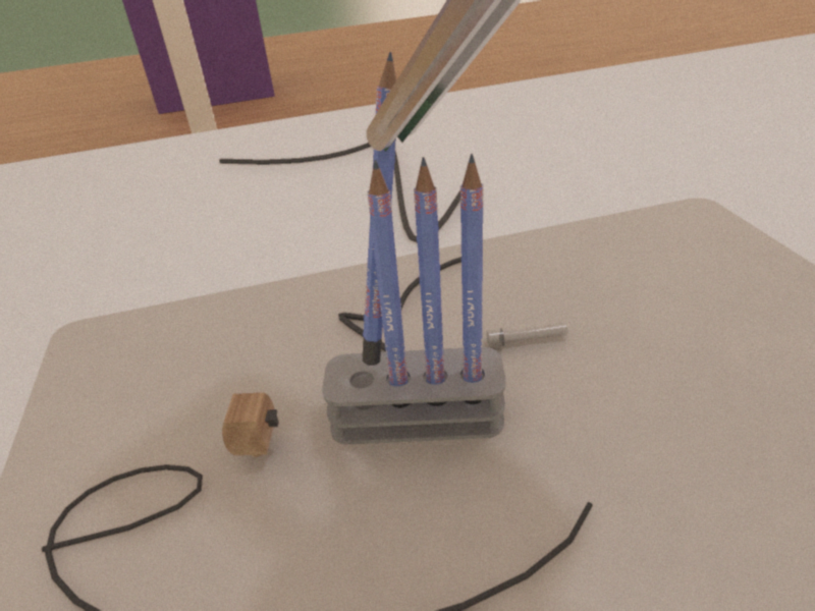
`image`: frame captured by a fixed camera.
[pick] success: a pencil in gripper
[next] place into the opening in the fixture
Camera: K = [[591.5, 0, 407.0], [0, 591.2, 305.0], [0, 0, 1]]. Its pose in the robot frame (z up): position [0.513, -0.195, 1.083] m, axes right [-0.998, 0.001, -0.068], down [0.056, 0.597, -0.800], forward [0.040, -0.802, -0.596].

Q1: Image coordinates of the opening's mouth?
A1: [361, 379]
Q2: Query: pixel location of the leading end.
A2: [371, 361]
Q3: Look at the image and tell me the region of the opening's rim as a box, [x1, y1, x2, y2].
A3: [349, 371, 373, 388]
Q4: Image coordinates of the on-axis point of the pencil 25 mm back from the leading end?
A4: [373, 317]
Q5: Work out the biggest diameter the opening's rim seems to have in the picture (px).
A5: 25
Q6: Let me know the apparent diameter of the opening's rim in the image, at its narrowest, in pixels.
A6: 17
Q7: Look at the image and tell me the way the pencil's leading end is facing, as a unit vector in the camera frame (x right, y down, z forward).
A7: [-0.08, 0.89, 0.45]
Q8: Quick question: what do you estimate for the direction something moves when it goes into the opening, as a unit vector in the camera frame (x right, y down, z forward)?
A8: [0.07, 0.80, 0.60]
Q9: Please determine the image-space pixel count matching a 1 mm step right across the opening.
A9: 2.0
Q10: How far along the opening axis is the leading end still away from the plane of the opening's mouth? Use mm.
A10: 7.8 mm
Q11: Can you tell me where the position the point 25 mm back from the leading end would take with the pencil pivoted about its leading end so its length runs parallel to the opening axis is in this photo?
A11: [365, 322]
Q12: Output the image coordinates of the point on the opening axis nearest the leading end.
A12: [359, 368]
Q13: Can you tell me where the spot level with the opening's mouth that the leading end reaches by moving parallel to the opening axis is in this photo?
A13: [372, 373]
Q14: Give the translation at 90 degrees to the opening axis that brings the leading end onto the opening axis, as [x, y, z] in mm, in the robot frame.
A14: [5.3, 4.1, 0.0]
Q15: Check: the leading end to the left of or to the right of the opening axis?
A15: right
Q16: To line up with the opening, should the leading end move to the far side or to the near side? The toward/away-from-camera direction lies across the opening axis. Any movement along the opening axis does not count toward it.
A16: near side
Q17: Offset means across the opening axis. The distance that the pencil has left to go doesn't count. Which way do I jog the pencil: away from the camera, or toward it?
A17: toward
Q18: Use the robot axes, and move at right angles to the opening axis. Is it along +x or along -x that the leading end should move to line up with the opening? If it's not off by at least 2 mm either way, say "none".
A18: +x
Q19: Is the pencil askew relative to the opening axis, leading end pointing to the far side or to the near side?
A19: near side
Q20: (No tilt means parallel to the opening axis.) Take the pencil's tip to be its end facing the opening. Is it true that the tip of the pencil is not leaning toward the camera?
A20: No
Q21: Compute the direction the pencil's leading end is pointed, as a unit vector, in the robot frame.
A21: [0.15, 0.17, -0.97]
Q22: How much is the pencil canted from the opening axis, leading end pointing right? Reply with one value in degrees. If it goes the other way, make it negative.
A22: -9.9
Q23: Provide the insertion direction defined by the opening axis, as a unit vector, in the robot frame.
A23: [0.00, 0.00, -1.00]
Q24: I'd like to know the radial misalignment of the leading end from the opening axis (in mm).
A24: 6.7
